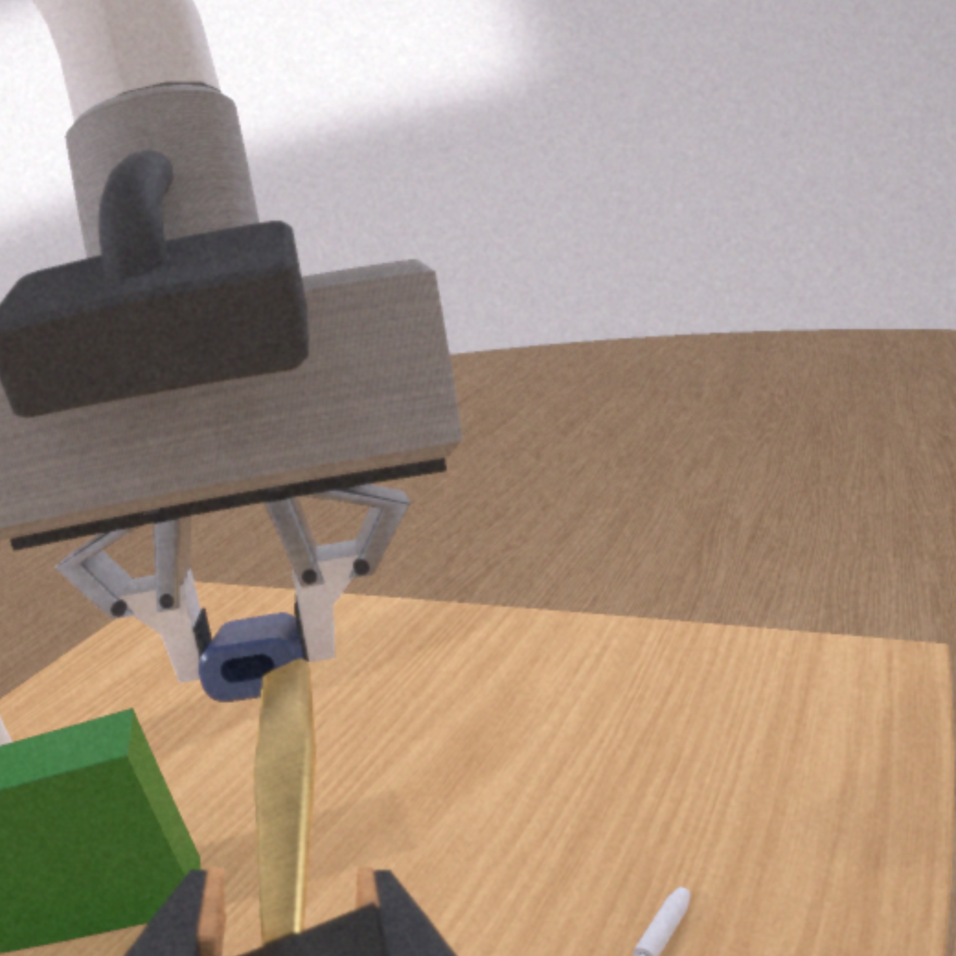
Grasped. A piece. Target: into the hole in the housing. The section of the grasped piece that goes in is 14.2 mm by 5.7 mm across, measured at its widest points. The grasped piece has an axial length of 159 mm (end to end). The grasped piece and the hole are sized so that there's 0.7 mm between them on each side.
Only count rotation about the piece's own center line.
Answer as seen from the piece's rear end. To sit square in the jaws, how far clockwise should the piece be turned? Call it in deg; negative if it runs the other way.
+27
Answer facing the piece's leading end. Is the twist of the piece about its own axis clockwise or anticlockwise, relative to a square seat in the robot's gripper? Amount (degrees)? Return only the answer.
27° clockwise
